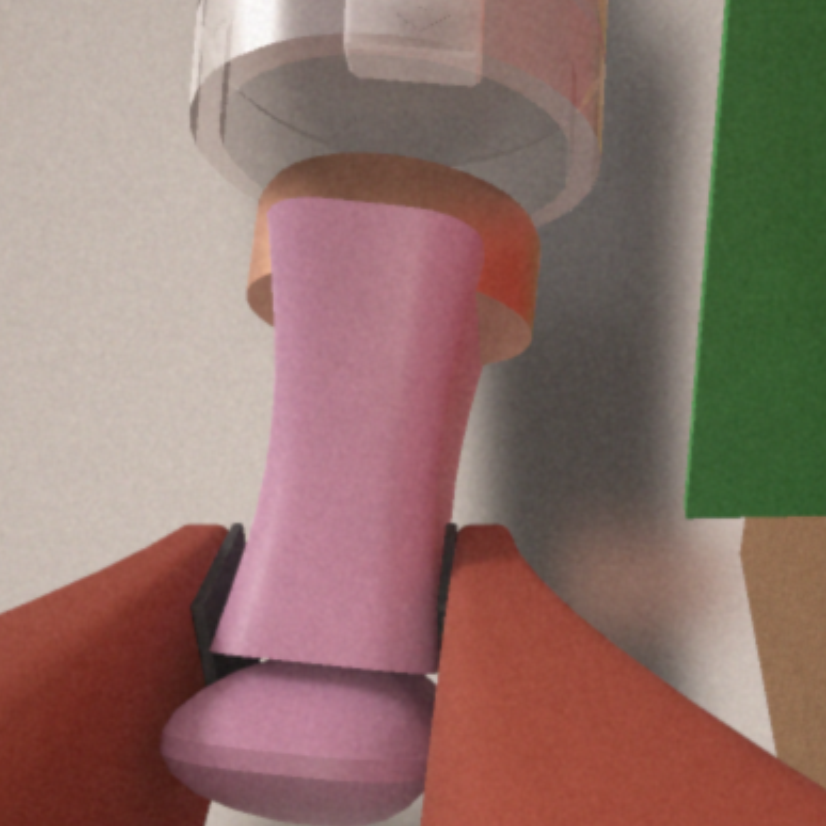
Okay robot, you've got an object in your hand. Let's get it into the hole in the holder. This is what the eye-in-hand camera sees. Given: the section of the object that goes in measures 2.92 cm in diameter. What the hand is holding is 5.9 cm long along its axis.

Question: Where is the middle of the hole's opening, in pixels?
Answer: (399, 159)

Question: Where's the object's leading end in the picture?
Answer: (403, 222)

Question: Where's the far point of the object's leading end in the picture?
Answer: (399, 272)

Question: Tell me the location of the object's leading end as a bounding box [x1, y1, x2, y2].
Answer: [268, 152, 534, 275]

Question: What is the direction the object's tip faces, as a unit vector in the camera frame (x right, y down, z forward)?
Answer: [0.11, -0.99, 0.08]

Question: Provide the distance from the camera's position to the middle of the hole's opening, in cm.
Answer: 10.1 cm

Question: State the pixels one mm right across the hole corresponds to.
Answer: 10.5

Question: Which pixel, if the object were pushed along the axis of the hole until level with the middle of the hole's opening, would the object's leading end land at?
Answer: (404, 198)

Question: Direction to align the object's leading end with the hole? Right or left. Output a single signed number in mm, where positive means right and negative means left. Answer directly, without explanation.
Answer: -0.7

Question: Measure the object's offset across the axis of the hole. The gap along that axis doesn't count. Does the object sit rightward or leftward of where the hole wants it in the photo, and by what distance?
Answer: Rightward, 0.7 mm

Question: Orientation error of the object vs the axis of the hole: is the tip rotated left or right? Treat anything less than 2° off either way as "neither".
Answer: right

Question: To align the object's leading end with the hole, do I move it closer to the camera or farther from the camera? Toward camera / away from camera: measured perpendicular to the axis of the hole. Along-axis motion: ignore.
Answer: closer

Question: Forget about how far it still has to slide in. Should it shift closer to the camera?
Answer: Yes
